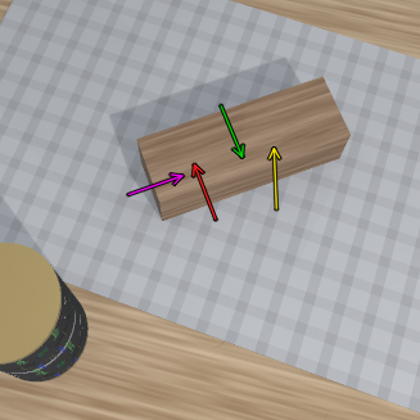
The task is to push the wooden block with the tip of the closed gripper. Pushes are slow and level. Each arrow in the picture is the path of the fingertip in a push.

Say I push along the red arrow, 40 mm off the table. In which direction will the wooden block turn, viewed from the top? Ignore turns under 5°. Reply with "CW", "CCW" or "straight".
CW
